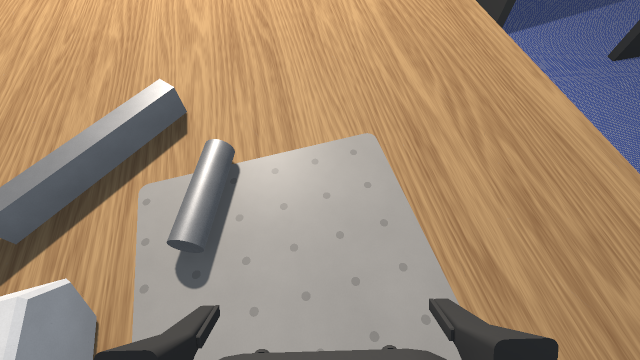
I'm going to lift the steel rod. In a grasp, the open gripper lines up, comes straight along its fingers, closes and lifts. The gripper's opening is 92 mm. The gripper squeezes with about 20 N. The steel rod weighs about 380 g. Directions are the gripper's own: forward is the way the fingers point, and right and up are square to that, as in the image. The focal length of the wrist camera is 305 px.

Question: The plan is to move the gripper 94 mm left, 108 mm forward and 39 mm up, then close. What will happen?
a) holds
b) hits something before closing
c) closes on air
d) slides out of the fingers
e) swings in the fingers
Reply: d

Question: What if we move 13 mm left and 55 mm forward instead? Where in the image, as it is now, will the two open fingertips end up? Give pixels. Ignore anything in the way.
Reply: (228, 261) and (376, 256)

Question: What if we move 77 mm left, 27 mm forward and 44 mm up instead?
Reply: (80, 203) and (260, 198)

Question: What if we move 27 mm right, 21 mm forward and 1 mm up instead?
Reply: (287, 283) and (467, 277)

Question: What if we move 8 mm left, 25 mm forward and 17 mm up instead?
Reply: (217, 251) and (395, 246)

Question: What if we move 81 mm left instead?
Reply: (37, 315) and (245, 309)

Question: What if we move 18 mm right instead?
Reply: (261, 308) and (469, 302)

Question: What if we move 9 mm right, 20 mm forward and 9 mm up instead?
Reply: (249, 270) and (432, 264)
